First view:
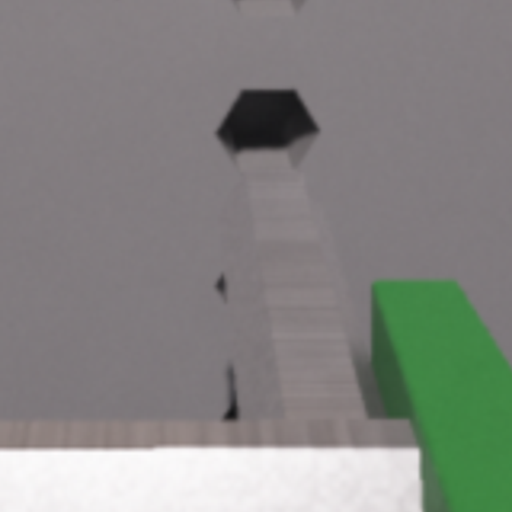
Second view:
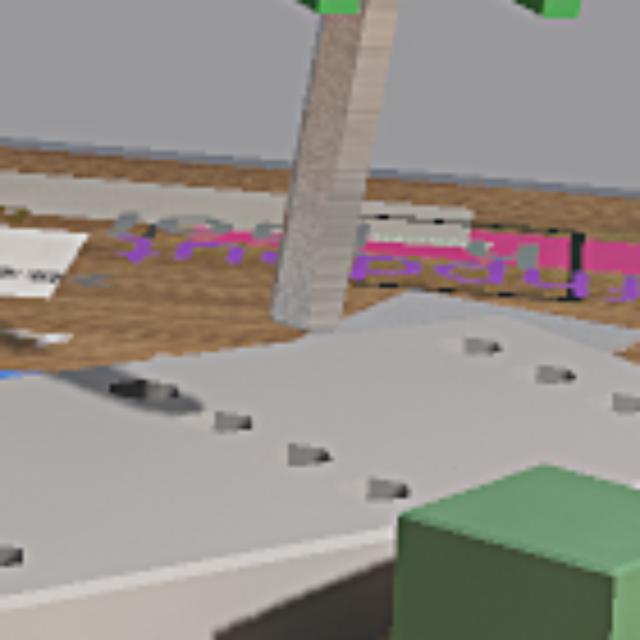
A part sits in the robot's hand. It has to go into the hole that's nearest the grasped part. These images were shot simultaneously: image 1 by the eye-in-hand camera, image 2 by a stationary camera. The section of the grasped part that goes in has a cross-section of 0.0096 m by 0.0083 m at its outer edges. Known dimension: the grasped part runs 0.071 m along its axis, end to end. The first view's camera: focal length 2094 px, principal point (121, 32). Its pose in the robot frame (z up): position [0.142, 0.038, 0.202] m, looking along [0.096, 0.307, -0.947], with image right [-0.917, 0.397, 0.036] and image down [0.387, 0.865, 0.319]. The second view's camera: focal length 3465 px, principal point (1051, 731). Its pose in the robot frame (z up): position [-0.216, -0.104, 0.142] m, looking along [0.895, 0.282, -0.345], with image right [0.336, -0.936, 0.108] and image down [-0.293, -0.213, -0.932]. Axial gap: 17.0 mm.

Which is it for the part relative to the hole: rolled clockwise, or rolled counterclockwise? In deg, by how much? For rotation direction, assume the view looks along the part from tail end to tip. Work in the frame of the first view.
0 degrees
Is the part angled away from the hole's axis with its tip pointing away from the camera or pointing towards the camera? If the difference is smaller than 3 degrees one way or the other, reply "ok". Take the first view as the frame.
away
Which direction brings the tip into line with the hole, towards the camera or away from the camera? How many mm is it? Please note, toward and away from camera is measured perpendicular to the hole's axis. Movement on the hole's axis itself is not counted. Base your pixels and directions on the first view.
towards, 0.6 mm
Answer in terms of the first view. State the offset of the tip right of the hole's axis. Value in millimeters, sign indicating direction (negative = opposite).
-1.6
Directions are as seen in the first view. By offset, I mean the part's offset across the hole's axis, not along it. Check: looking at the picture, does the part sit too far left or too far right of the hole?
Too far left
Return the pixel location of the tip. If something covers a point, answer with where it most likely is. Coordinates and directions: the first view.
(271, 211)
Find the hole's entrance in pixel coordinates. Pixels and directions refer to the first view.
(267, 132)
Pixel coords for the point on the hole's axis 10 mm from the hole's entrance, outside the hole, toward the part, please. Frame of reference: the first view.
(278, 171)
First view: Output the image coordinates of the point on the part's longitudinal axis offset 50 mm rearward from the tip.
(310, 404)
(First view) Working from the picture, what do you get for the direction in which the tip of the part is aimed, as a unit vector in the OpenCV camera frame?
[0.02, -0.17, 0.99]
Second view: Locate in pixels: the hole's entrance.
(293, 454)
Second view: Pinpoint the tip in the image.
(302, 320)
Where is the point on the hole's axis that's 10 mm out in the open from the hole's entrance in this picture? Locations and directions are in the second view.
(296, 377)
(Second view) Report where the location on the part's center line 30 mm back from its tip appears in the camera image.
(344, 90)
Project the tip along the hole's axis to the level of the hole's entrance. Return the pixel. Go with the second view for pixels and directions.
(298, 451)
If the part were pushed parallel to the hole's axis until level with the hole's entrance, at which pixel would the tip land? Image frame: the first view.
(253, 141)
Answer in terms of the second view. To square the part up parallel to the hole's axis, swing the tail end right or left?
left
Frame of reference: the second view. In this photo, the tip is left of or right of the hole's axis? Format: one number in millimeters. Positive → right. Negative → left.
0.6
